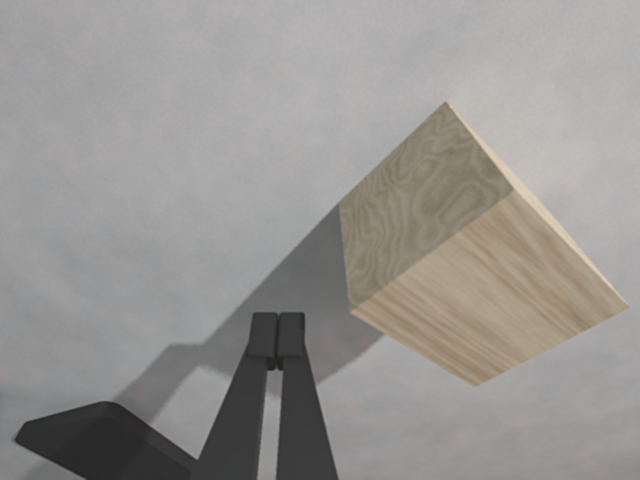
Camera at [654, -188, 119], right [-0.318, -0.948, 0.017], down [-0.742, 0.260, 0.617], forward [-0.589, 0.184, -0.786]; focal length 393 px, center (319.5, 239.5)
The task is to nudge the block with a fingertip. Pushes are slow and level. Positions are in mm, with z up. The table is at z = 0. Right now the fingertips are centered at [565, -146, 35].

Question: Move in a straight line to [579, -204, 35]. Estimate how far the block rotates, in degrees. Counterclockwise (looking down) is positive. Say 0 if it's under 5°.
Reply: -30
